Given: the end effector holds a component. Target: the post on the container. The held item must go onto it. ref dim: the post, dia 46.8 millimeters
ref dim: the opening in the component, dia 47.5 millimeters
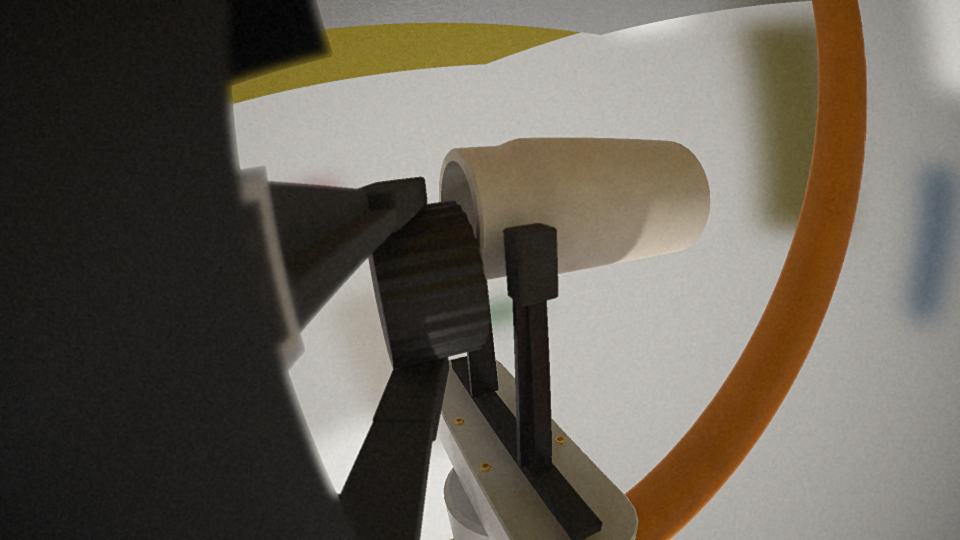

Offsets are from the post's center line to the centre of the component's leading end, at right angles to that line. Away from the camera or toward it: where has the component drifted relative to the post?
Toward it
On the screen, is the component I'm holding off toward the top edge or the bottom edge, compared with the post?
bottom
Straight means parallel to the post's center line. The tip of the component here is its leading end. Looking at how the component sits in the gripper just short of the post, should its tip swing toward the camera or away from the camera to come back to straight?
Its tip should swing 2° away from the camera.
